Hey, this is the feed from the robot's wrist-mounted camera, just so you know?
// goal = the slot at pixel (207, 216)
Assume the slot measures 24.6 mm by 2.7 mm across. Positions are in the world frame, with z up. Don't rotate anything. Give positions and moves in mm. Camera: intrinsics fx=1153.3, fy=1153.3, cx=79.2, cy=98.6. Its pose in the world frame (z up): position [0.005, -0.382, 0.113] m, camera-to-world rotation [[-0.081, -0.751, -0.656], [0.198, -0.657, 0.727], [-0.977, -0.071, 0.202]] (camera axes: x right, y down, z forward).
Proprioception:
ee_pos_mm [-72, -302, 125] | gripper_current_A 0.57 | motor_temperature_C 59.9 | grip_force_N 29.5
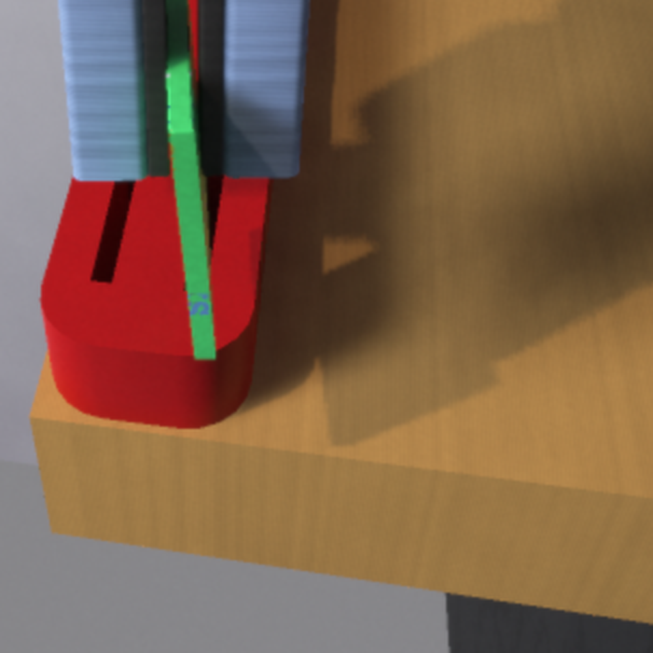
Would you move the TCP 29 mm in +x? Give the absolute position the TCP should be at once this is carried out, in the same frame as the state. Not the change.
[-43, -302, 125]
